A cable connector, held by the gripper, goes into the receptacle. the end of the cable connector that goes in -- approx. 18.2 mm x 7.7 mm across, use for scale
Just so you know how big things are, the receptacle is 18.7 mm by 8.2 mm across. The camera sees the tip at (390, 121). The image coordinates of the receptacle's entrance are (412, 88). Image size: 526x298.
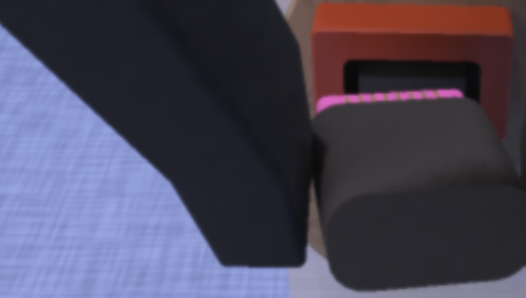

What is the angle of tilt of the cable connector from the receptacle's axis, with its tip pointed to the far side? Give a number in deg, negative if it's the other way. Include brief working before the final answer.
Tip at (390, 121)
20 mm back along its center line: (417, 195)
If it were straight, that would be at (385, 209)
The difference has a component of 13.5 px to the near side
At about 7.79 px/mm, that's 13.5 / 7.79 = 1.7 mm
Its tail end leans asin(1.7 / 20) = 5° that way, so its tip points to the far side
Final answer: 5

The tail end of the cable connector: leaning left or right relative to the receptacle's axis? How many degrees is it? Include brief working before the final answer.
Tip at (390, 121)
20 mm back along its center line: (417, 195)
If it were straight, that would be at (385, 209)
The difference has a component of 30.7 px right
At about 9.15 px/mm, that's 30.7 / 9.15 = 3.4 mm
Its tail end leans asin(3.4 / 20) = 10° that way, so its tip points left
Final answer: Right, 10 degrees

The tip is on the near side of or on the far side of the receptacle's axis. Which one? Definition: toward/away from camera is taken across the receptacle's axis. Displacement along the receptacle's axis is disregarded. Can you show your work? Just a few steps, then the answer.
Tip at (390, 121), receptacle at (412, 88)
Gap along the axis ≈ 13.2 mm
Pushed straight in, it lands at (393, 74)
Its miss has a component of 13.2 px to the near side
Scale that way ≈ 6.86 px/mm
Offset = 13.2 / 6.86 = 1.9 mm
Final answer: Near side
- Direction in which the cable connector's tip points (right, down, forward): [-0.18, -0.57, 0.80]
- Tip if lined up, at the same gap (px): (411, 136)
